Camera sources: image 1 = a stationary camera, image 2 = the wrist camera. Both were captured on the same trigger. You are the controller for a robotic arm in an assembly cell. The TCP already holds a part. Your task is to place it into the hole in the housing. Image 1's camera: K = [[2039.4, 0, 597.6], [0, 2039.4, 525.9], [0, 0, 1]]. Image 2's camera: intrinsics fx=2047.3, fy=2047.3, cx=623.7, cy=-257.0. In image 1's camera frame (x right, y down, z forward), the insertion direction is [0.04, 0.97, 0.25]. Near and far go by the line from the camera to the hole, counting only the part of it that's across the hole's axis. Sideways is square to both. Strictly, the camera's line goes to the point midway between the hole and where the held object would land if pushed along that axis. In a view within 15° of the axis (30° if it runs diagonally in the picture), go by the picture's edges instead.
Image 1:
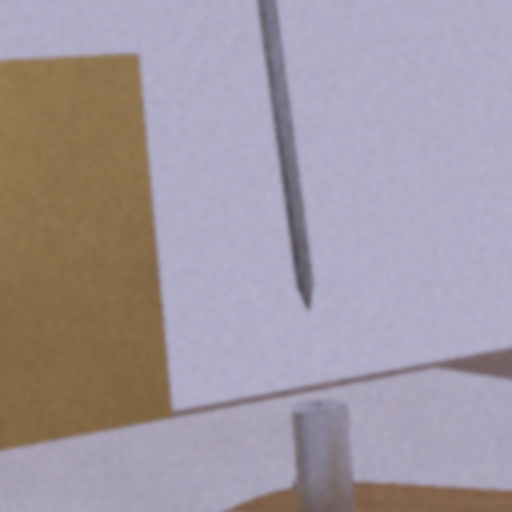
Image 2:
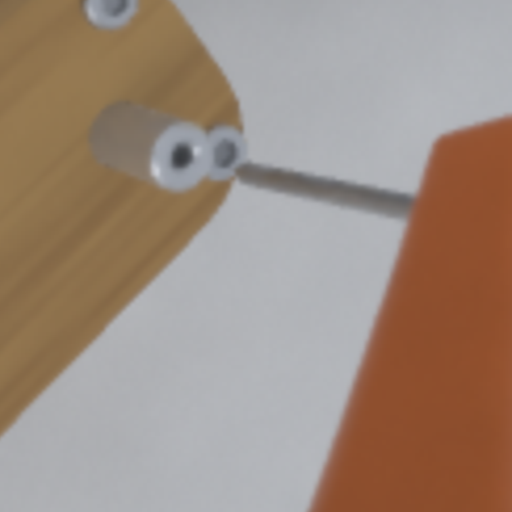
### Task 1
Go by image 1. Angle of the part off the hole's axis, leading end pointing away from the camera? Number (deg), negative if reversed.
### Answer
12.7

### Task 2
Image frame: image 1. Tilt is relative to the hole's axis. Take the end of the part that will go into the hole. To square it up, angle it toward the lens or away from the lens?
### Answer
Toward the lens

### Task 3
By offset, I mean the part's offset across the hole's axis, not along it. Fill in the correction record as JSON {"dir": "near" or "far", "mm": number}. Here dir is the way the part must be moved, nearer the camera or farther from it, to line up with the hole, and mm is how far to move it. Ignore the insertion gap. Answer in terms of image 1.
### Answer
{"dir": "far", "mm": 1.6}

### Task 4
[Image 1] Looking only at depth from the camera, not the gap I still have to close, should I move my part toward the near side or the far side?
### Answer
Toward the far side.

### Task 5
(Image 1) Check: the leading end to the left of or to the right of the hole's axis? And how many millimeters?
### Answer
Left, 0.4 mm

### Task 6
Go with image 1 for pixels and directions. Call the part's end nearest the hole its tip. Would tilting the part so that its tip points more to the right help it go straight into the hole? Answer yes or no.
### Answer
no

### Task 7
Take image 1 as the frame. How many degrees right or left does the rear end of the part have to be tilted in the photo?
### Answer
3.1° right.
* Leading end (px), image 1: (308, 309)
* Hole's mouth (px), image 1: (319, 404)
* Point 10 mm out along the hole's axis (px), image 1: (312, 319)
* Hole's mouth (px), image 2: (184, 157)
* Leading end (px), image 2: (234, 171)
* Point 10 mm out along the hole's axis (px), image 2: (239, 176)
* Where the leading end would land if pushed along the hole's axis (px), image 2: (172, 149)
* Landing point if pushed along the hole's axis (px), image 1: (315, 406)
